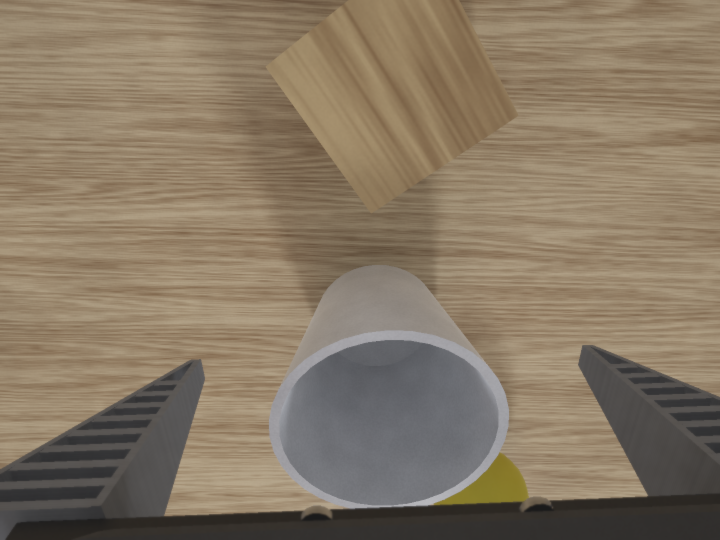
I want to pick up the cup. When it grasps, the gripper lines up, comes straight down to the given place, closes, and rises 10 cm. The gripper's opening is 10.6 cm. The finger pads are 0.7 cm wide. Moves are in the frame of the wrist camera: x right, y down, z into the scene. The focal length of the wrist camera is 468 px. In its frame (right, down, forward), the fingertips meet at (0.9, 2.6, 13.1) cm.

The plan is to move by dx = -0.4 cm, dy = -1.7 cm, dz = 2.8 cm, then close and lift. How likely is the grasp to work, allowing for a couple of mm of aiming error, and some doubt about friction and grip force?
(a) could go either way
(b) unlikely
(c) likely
b
